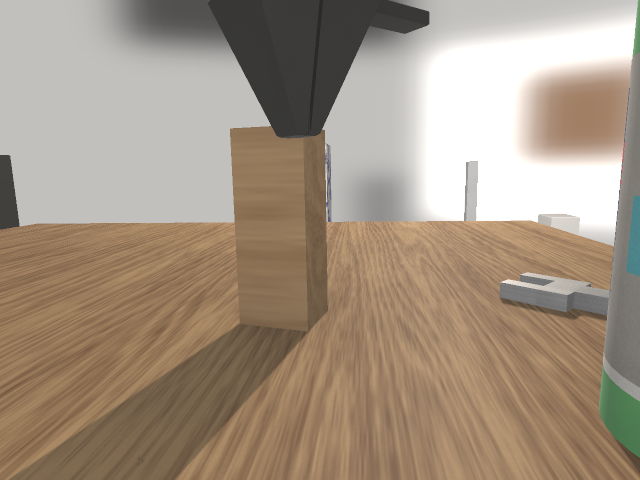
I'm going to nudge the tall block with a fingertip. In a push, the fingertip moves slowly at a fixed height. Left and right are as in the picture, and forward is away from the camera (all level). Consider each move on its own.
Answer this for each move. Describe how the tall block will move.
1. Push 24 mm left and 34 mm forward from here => It starts to tip over.
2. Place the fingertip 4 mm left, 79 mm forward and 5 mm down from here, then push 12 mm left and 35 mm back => It starts to tip over.
